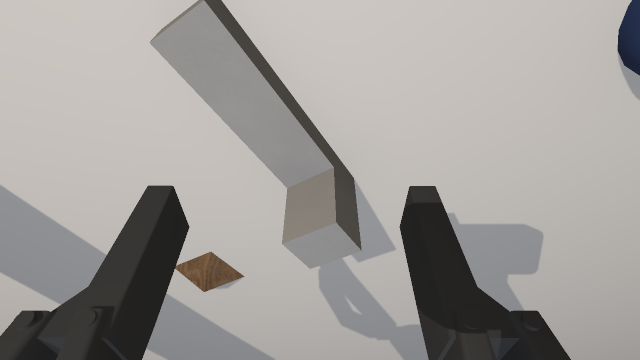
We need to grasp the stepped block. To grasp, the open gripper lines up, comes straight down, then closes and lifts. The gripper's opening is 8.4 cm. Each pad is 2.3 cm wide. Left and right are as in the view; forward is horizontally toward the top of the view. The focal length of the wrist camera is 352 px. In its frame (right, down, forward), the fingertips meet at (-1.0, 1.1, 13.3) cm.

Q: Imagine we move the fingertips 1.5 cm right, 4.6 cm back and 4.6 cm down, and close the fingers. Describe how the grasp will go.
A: It's held firmly, and lifts cleanly.
